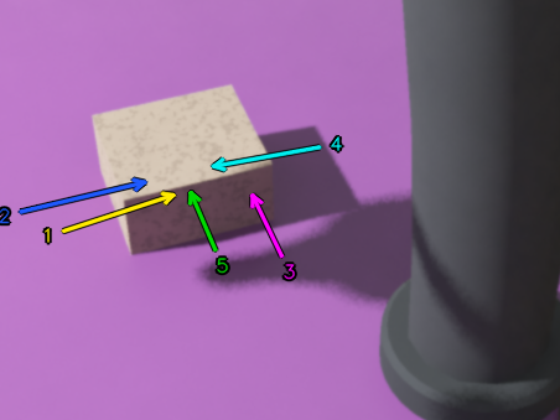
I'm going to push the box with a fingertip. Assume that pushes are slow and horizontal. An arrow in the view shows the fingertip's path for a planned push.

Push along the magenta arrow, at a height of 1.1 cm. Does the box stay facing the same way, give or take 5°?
No
